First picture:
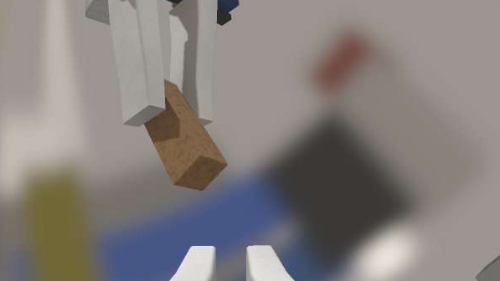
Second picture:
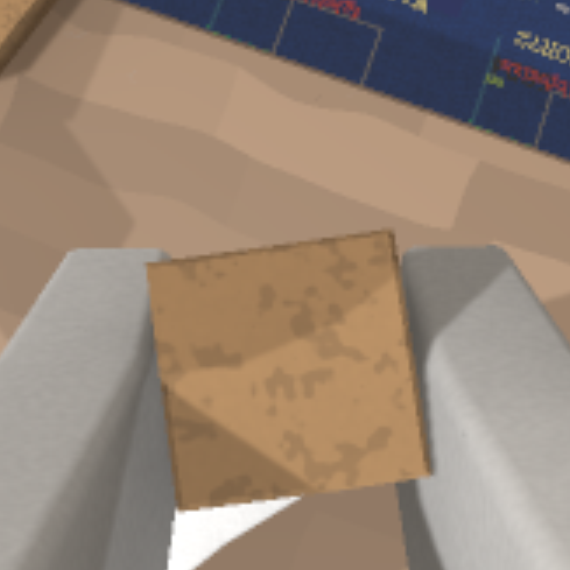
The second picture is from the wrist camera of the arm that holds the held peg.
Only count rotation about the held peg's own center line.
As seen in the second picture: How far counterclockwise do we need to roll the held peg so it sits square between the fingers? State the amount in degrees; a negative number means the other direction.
-8

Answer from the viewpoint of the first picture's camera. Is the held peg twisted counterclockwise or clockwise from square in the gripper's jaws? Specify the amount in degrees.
8° clockwise

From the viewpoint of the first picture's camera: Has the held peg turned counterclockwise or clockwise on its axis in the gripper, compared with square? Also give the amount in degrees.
8° clockwise

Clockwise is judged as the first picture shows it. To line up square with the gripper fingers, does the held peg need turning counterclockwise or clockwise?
counterclockwise
